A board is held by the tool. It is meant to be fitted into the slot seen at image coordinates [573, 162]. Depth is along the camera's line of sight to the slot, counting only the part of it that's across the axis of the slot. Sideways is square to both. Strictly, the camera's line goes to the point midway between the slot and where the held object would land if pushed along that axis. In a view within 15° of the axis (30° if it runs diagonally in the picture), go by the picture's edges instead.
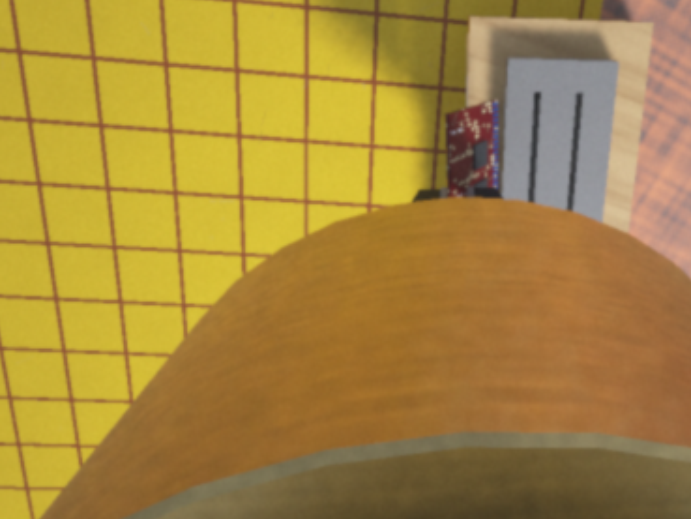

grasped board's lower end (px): [496, 169]
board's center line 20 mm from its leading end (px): [469, 184]
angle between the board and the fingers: 32.9°
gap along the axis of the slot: 4.3 mm
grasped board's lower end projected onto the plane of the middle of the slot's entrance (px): [495, 166]

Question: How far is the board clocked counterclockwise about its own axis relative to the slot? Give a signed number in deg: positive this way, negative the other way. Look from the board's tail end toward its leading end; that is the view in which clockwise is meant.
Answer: 2.6

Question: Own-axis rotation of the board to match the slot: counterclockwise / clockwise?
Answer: clockwise

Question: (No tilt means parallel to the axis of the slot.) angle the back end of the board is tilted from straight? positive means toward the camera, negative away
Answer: +17.6°

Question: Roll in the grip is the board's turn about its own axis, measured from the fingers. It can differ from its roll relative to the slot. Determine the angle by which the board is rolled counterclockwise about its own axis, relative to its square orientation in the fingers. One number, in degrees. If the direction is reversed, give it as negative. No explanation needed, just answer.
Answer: -0.4
